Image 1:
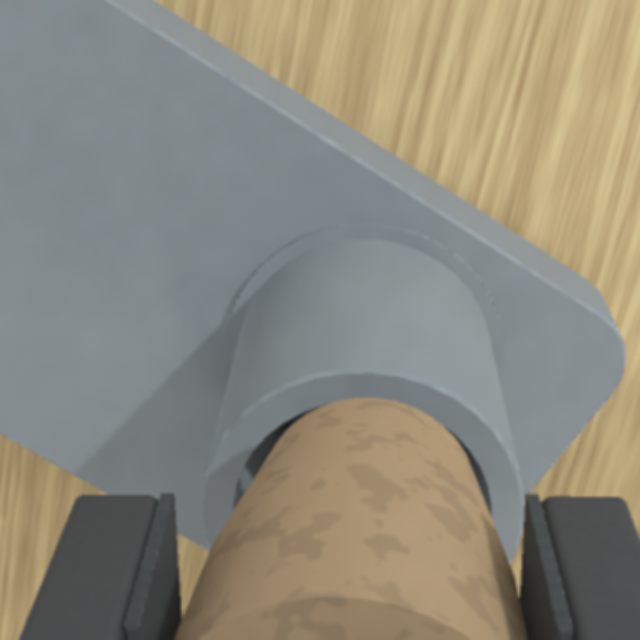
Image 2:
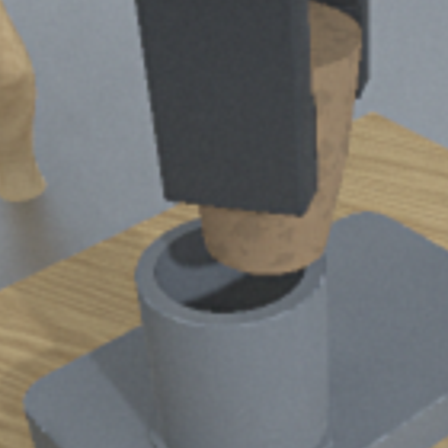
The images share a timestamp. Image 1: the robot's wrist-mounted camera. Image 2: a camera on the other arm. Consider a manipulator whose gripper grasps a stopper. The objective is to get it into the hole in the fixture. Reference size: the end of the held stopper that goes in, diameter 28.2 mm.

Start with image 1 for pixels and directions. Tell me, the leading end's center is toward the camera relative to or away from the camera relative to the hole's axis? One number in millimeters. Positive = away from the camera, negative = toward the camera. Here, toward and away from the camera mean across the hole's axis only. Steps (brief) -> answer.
Image 1: leading end at (369, 494), hole at (362, 515)
Image 2: leading end at (266, 239), hole at (230, 265)
Let g be the gap along the axis, d the offset away from image 1's camera, and s the offset to the right in image 1
s ≈ 0.7 mm
In image 1 it looks -2.1 mm out along the axis: 0.56 g + 0.83 d = -2.1
In image 2 it looks 4.2 mm out along the axis: 0.81 g + 0.21 d - 0.55 s = 4.2
Solving: g = 7.7 mm, d = -7.7 mm
Answer: -7.7
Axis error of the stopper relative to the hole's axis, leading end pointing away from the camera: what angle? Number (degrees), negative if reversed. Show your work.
If it were straight, the stopper would be seen about 33° from end-on
It's seen about 31° from end-on
Its back end leans 33 - 31 = 2° toward the camera, so its leading end points away from the camera
Answer: 2
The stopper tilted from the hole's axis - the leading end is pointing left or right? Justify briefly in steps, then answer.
Leading end at (369, 494)
20 mm back along its center line: (357, 613)
If it were straight, that would be at (368, 622)
The difference has a component of 10.7 px left
At about 11.41 px/mm, that's 10.7 / 11.41 = 0.9 mm
Its back end leans asin(0.9 / 20) = 3° that way, so its leading end points right
Answer: Right
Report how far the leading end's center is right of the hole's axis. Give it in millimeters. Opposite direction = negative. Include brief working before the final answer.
Leading end at (369, 494), hole at (362, 515)
Gap along the axis ≈ 7.7 mm
Pushed straight in, it lands at (369, 455)
Its miss has a component of 6.6 px right
Scale that way ≈ 8.97 px/mm
Offset = 6.6 / 8.97 = 0.7 mm
Answer: 0.7
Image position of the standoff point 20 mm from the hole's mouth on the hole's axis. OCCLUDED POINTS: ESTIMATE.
(360, 634)
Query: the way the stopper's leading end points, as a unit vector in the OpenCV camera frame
[0.07, -0.28, 0.96]
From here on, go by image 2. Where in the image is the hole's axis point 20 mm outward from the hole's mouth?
(222, 173)
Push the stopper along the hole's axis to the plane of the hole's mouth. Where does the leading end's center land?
(268, 273)
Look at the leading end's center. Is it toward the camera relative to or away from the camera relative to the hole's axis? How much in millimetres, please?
3.3 mm toward
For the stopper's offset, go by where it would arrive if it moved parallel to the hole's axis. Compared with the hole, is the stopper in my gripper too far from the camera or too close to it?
It's too close to the camera.
